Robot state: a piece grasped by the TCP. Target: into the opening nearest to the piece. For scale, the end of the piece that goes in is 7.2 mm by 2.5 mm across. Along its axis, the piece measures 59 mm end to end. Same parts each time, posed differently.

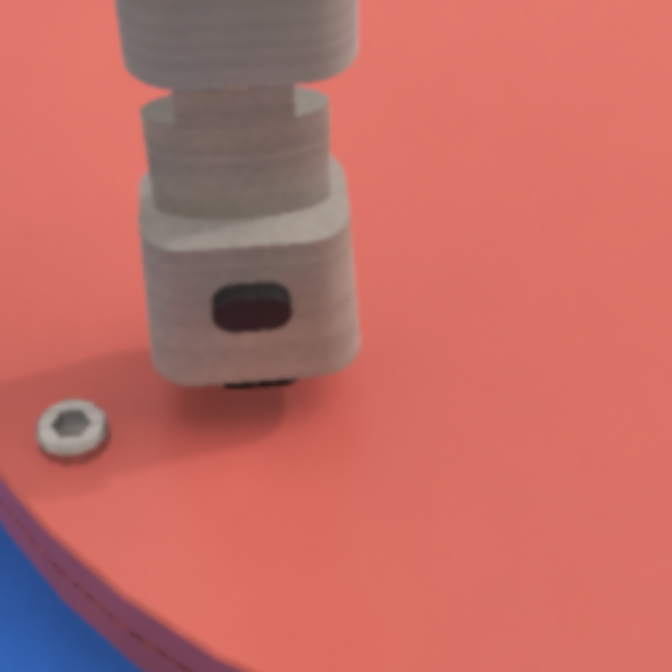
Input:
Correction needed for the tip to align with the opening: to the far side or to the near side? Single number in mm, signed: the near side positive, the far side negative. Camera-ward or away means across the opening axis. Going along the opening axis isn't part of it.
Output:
0
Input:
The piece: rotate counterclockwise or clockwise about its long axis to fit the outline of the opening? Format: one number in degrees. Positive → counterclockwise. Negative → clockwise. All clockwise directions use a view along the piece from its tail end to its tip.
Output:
0.0
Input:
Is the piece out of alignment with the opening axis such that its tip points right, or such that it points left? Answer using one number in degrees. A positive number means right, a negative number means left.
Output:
0.1
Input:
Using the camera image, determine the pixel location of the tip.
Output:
(259, 374)
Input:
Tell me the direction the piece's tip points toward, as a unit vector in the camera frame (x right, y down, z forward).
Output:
[0.00, 0.65, 0.76]

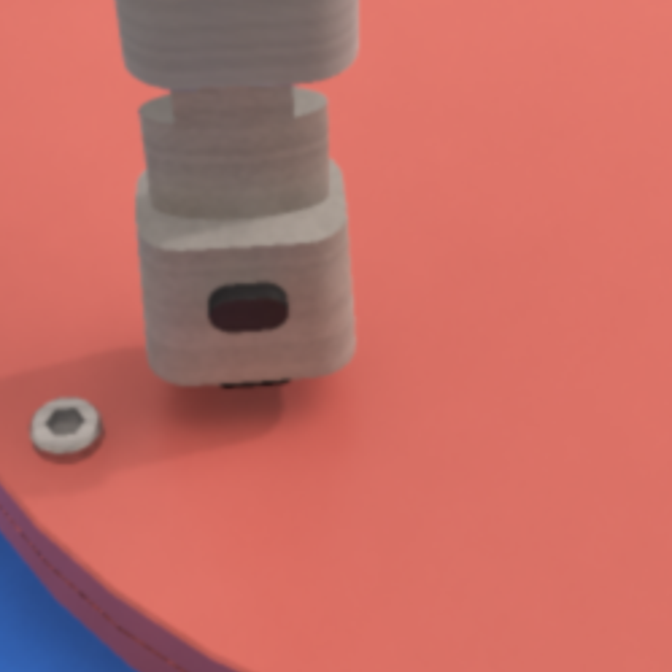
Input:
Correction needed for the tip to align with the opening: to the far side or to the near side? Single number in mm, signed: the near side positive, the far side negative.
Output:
0
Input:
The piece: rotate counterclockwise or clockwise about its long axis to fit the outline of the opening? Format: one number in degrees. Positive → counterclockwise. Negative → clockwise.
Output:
0.0
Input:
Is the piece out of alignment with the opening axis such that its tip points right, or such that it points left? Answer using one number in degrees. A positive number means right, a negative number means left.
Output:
0.0
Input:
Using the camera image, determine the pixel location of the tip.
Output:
(254, 374)
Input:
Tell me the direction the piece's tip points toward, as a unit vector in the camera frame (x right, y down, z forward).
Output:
[-0.01, 0.66, 0.76]

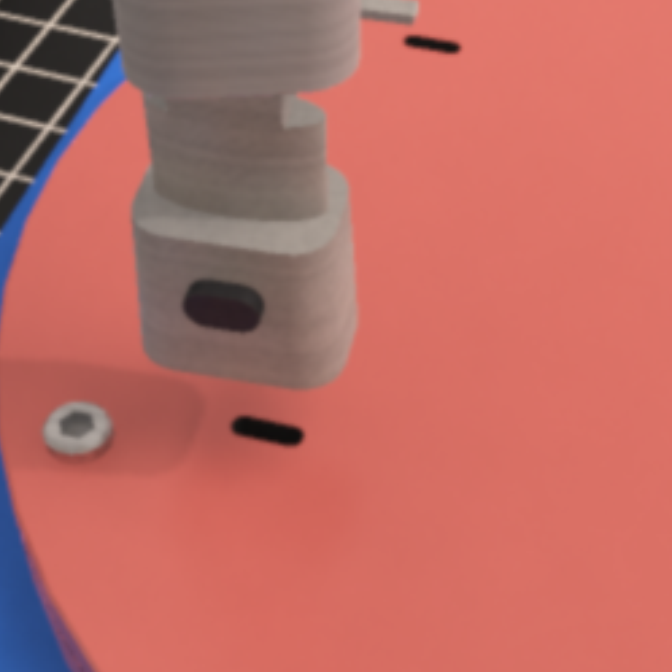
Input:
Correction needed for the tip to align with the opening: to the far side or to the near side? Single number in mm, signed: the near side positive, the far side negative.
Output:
1
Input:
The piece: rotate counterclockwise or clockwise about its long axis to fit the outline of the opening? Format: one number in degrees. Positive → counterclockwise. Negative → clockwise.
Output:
-4.0
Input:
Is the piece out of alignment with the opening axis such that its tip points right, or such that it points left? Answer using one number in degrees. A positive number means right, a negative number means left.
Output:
0.0
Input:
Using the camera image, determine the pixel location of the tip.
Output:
(254, 374)
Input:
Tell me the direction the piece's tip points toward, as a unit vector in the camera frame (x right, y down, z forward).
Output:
[-0.01, 0.66, 0.76]

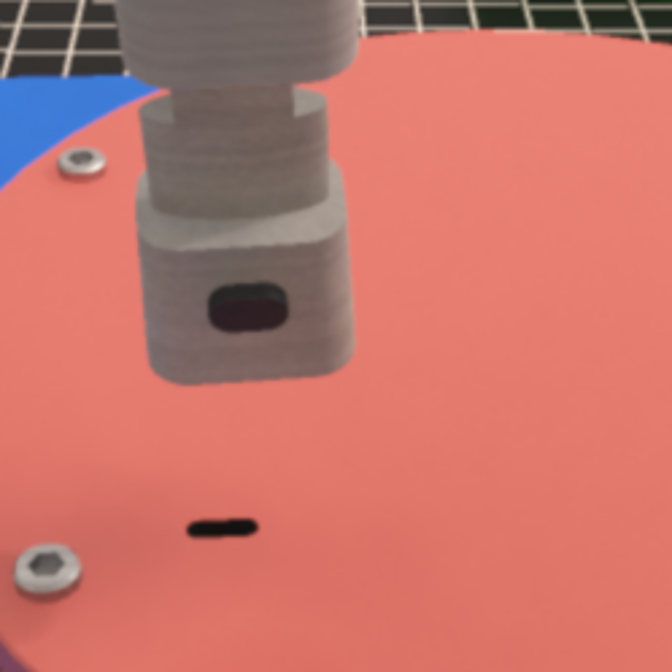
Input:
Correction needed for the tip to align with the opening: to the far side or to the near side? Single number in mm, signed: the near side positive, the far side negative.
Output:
0
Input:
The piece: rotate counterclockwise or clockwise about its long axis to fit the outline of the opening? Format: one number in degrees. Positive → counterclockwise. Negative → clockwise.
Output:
0.0
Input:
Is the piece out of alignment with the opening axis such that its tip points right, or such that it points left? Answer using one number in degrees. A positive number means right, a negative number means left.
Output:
2.2
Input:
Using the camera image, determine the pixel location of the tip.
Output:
(254, 374)
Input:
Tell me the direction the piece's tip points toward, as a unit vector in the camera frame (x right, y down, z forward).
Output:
[-0.01, 0.66, 0.76]

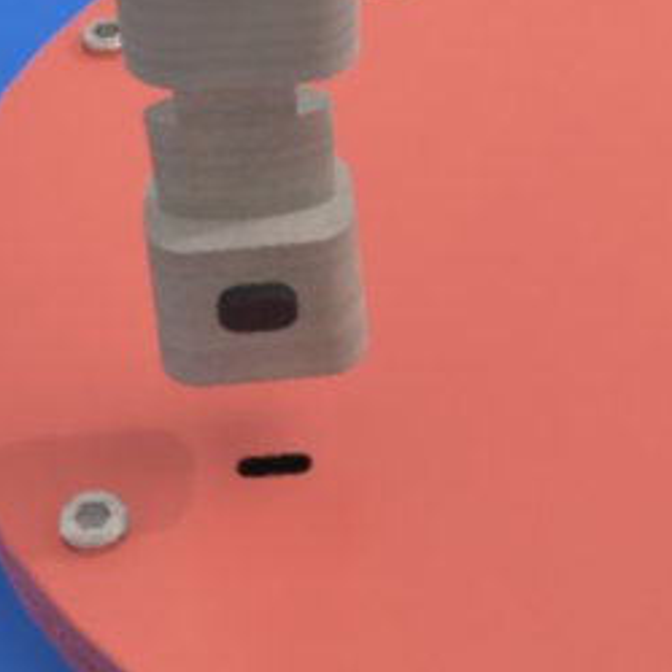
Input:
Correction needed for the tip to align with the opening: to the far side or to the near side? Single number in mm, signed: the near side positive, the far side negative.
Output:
3
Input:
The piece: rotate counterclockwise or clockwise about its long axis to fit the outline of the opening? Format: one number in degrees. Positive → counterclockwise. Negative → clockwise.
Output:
0.0
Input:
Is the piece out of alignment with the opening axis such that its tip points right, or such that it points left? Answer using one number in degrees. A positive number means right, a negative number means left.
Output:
1.0
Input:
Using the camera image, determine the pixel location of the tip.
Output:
(267, 374)
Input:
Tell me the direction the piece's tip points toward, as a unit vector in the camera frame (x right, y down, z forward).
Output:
[0.02, 0.65, 0.76]

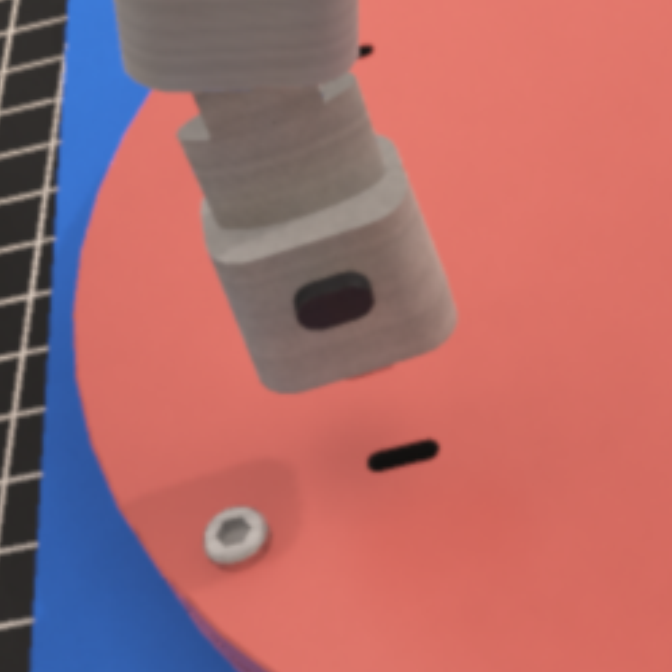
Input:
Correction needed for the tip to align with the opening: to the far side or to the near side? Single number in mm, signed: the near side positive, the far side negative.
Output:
2
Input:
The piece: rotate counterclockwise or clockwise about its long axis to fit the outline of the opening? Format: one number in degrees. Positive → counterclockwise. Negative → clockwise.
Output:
-4.5
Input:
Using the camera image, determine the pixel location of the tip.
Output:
(369, 368)
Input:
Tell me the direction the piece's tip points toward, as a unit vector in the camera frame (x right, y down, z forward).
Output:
[0.25, 0.63, 0.73]

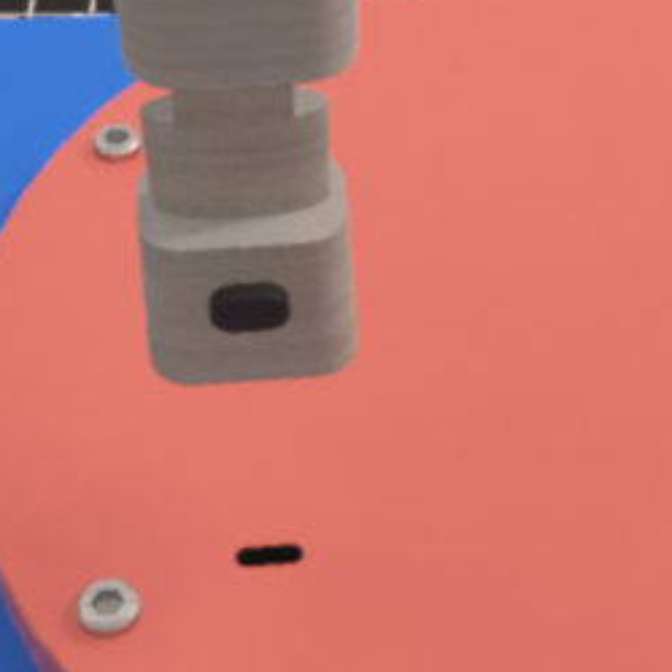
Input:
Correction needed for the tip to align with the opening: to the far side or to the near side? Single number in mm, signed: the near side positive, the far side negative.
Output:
0
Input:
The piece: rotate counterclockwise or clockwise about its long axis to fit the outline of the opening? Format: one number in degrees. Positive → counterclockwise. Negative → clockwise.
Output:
0.0
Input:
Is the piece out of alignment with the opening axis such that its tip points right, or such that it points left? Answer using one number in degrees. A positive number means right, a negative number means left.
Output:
0.2
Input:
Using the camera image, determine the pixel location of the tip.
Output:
(256, 374)
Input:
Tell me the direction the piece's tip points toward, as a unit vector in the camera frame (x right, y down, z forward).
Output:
[-0.01, 0.65, 0.76]

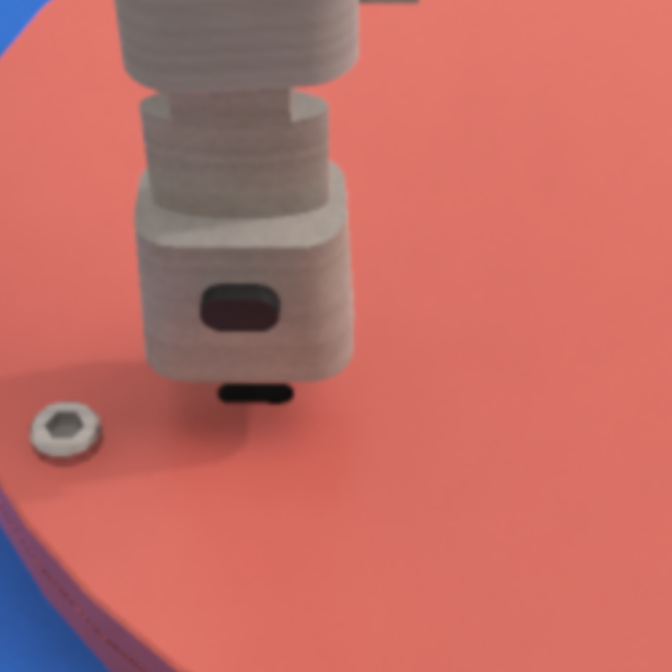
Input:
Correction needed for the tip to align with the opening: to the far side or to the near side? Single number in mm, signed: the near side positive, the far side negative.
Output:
0
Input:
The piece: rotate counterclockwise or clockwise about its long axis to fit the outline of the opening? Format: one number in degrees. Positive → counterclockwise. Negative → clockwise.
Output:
0.0
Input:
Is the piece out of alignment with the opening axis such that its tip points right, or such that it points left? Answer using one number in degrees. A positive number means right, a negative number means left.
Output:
0.0
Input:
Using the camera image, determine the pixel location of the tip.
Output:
(254, 374)
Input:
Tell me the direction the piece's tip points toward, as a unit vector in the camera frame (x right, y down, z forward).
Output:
[-0.01, 0.65, 0.76]
